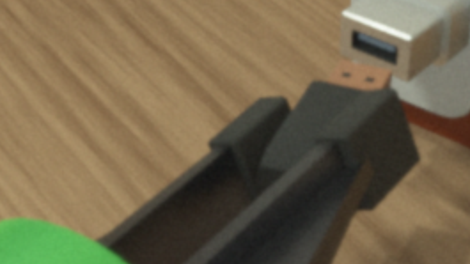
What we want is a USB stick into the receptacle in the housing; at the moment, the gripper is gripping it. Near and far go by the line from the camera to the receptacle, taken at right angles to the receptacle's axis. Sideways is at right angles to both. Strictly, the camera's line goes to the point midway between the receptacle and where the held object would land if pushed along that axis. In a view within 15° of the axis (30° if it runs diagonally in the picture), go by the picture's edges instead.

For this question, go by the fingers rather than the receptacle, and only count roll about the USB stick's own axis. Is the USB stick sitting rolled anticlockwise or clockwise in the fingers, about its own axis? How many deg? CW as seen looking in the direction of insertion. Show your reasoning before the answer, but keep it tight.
Across its tip, its midline runs from x=339, y=67 to x=392, y=78
Square in the fingers, that would run from x=341, y=77 to x=390, y=68
So it's rolled about 25° clockwise
Final answer: 25° clockwise
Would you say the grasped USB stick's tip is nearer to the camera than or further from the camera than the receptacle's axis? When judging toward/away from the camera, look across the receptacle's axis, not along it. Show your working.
Tip at x=365, y=72, receptacle at x=374, y=47
Gap along the axis ≈ 9.8 mm
Pushed straight in, it lands at x=390, y=54
Its miss has a component of 9.0 px nearer to the camera
Scale that way ≈ 3.2 px/mm
Offset = 9.0 / 3.2 = 2.8 mm
Final answer: Nearer
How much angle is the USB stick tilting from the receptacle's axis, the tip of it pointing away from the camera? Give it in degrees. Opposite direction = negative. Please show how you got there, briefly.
Tip at x=365, y=72
10 mm back along its center line: x=351, y=96
If it were straight, that would be at x=339, y=92
The difference has a component of 6.1 px nearer to the camera
At about 3.2 px/mm, that's 6.1 / 3.2 = 1.9 mm
Its rear end leans asin(1.9 / 10) = 11° that way, so its tip points further from the camera
Final answer: 11
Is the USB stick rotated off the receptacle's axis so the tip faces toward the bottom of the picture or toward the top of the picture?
Up
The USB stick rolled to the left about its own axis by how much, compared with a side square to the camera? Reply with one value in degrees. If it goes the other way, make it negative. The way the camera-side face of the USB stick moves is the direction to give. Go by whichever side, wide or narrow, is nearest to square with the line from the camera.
23
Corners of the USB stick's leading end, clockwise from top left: x=340, y=58, x=392, y=69, x=391, y=86, x=339, y=75
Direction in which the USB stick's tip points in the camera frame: [0.40, -0.54, 0.74]
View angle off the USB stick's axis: 36°
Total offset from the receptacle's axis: 4.4 mm
